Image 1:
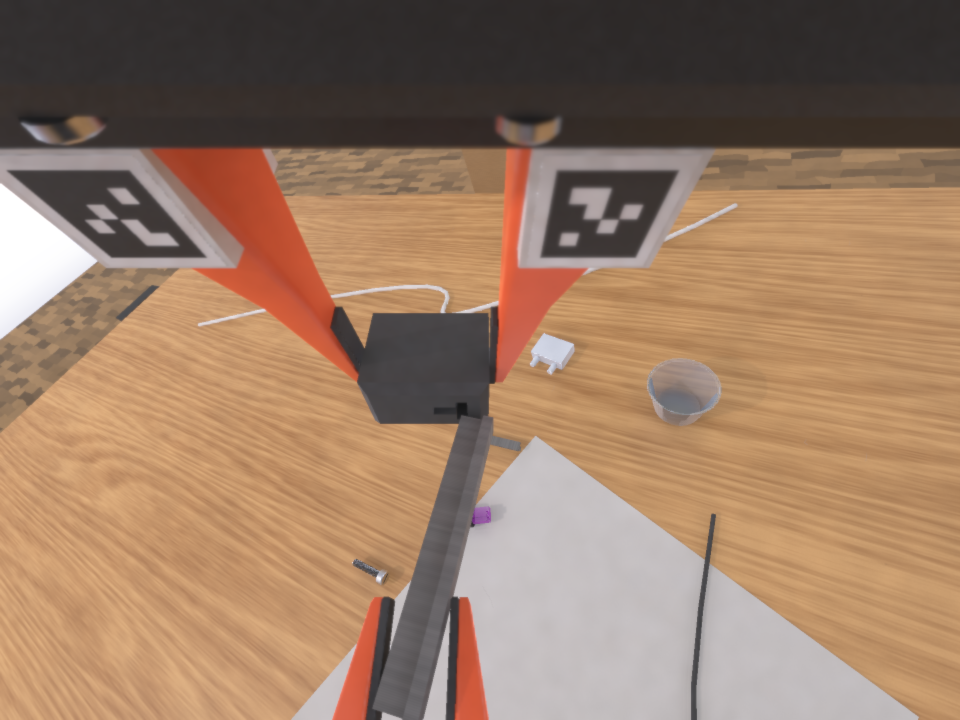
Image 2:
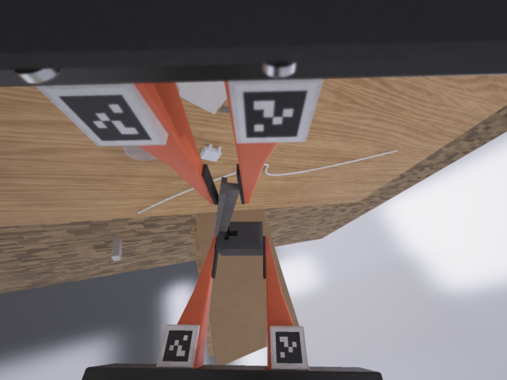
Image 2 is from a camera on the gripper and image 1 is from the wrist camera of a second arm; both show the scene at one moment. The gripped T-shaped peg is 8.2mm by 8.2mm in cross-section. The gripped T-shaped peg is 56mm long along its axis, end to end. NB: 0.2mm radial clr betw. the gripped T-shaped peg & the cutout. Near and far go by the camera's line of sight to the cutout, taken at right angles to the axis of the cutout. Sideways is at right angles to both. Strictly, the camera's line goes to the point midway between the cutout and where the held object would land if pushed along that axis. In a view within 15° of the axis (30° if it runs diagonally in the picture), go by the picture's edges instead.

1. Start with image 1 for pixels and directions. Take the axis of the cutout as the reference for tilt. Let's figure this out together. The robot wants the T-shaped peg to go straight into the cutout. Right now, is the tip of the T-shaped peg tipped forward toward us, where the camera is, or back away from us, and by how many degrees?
Forward toward us, 2 degrees.
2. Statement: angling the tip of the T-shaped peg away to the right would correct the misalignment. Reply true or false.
false
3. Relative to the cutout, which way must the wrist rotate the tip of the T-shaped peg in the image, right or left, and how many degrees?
Left, 14 degrees
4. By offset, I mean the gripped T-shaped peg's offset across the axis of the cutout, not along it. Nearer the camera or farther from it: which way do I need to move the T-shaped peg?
Nearer the camera.
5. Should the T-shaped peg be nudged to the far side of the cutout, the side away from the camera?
No
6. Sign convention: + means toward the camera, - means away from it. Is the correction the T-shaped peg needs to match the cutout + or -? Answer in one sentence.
The correction is +.
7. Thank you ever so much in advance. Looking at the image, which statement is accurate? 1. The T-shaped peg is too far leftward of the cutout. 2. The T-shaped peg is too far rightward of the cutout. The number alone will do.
2
